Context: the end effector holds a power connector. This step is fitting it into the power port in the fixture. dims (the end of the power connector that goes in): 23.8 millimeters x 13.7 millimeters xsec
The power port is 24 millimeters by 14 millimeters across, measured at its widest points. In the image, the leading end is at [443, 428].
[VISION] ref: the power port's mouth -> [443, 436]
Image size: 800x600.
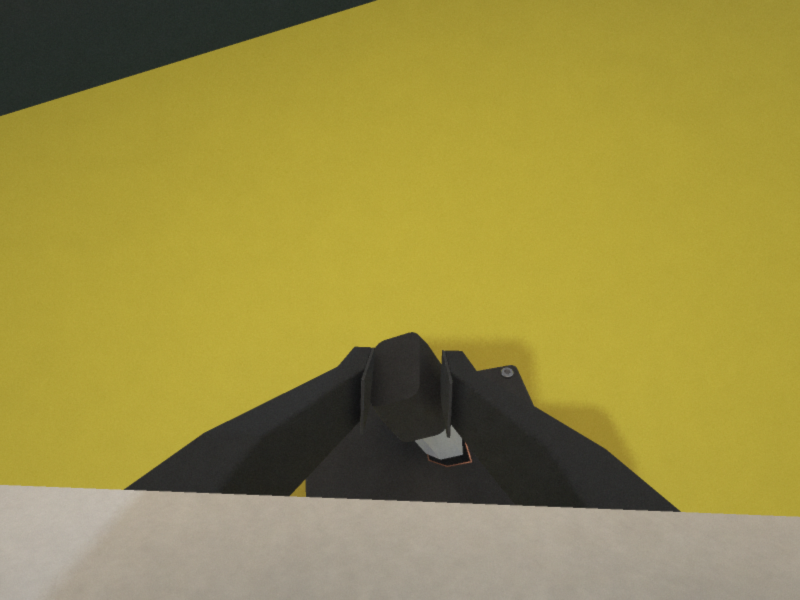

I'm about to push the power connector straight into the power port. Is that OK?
Not yet. Swing the power connector's back end 22 deg to the right and 4 deg further from the camera, pivoting on its leading end. Turn it 11 deg anticlockwise, as seen from its back end. Then guide it straight in.
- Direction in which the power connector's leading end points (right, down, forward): [0.43, 0.66, 0.62]
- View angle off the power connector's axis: 38 deg
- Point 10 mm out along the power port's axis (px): [442, 419]
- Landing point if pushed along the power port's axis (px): [443, 436]
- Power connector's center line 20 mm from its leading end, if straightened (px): [442, 393]
